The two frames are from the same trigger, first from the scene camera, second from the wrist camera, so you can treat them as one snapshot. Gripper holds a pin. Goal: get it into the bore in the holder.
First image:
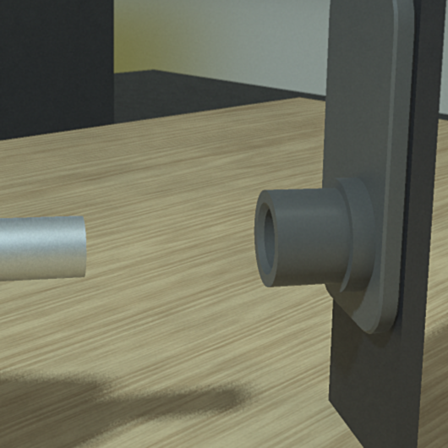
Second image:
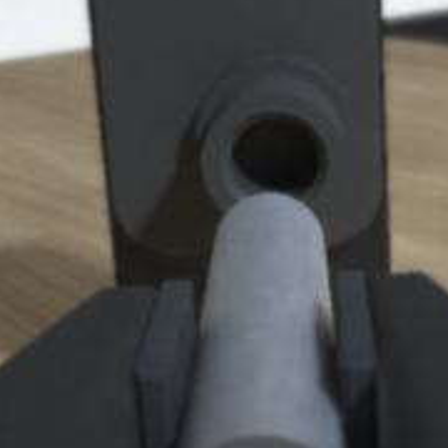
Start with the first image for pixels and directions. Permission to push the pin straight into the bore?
Yes. It's lined up and straight, so slide it straight in.
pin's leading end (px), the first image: (83, 246)
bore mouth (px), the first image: (265, 238)
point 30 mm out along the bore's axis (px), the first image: (112, 245)
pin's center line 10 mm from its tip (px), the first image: (27, 248)
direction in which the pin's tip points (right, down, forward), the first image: [0.93, -0.02, 0.37]
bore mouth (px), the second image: (274, 164)
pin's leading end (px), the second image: (269, 245)
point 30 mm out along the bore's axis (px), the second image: (270, 230)
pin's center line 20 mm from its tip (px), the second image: (267, 311)
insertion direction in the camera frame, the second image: [-0.04, -0.30, 0.95]
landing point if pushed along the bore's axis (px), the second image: (274, 163)
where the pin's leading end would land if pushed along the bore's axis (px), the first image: (265, 238)
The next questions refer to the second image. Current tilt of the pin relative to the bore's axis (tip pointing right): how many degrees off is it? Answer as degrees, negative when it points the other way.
-0.5
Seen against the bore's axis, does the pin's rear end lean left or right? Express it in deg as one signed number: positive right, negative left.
0.5
